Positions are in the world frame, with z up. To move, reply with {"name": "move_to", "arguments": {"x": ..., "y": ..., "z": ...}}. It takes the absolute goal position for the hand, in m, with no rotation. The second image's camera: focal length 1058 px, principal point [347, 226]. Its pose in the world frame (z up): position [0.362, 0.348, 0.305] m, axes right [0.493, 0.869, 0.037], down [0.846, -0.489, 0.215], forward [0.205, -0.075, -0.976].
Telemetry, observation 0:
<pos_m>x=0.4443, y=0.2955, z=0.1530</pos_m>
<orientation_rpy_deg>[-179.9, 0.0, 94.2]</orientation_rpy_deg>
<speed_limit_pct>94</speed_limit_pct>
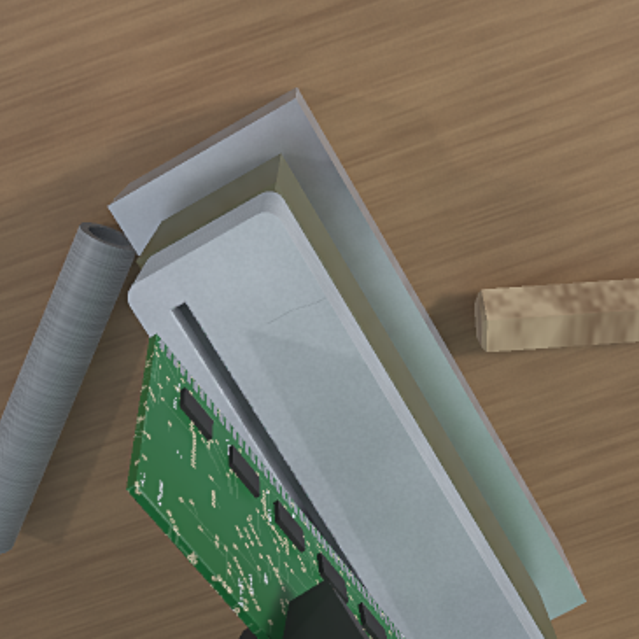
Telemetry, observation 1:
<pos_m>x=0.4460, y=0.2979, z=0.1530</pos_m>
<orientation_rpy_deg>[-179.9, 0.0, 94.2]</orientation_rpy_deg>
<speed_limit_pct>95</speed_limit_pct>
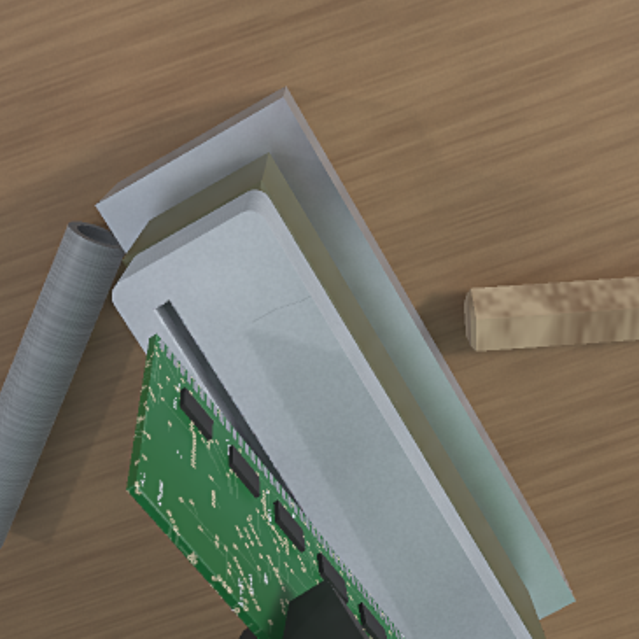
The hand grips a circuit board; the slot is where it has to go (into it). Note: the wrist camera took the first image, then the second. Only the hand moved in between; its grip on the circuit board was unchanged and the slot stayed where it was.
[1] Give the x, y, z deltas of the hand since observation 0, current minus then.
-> x=0.0017, y=0.0024, z=0.0000
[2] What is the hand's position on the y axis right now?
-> 0.2979 m
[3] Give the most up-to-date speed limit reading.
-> 95%
